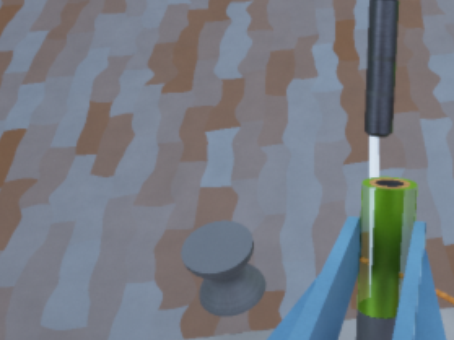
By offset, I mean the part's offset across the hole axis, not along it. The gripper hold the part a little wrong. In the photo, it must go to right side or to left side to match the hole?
Right side
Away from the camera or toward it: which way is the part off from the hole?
toward
